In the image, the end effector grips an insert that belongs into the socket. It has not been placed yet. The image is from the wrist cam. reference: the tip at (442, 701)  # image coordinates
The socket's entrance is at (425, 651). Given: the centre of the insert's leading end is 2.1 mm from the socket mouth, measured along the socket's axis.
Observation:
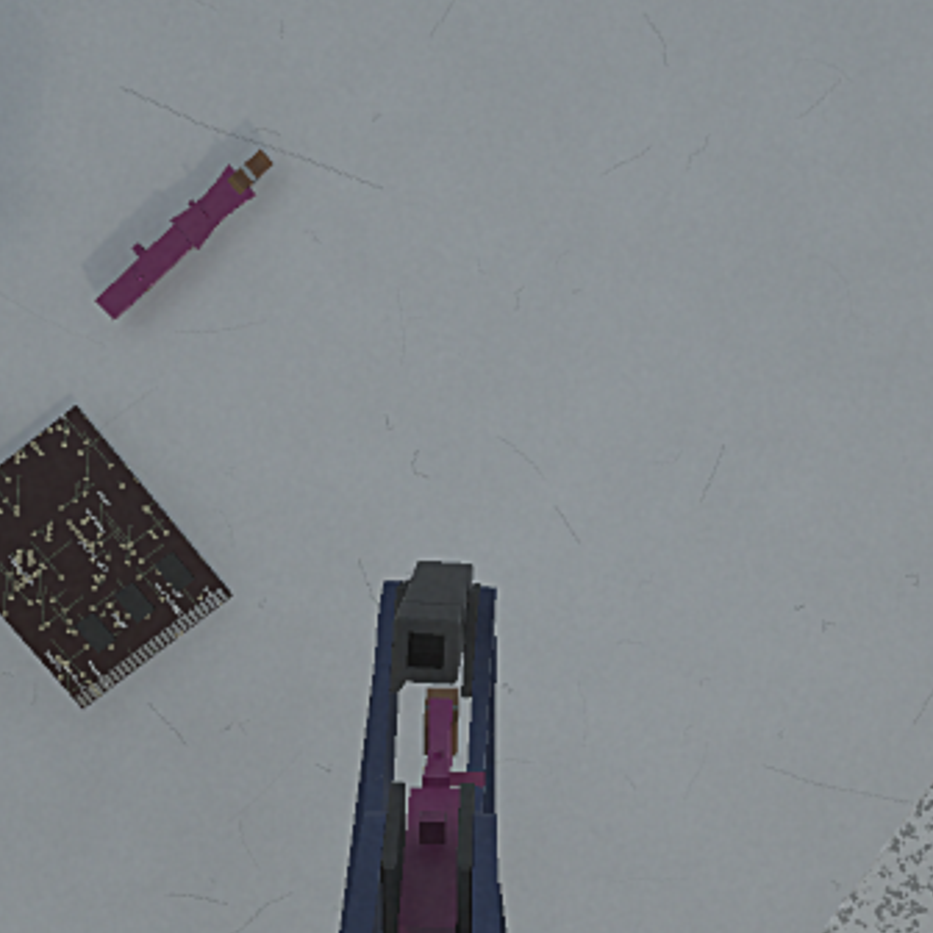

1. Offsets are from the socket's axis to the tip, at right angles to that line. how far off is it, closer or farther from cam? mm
farther, 6.0 mm
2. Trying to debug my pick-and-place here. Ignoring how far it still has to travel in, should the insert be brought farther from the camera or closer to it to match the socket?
Closer
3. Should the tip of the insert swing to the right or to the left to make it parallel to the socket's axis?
right
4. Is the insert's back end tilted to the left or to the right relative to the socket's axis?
right
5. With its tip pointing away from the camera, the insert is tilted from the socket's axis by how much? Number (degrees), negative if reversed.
-11
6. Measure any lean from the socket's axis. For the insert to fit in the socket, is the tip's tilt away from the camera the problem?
No
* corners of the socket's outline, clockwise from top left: (409, 633), (443, 636), (441, 669), (407, 667)
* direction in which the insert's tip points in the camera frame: [0.02, -0.42, 0.91]
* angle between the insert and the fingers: 0 degrees
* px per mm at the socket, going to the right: 6.9
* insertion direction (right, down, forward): [0.06, -0.23, 0.97]
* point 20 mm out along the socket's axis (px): (413, 690)
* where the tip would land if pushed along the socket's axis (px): (443, 697)
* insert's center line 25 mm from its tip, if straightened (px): (430, 758)
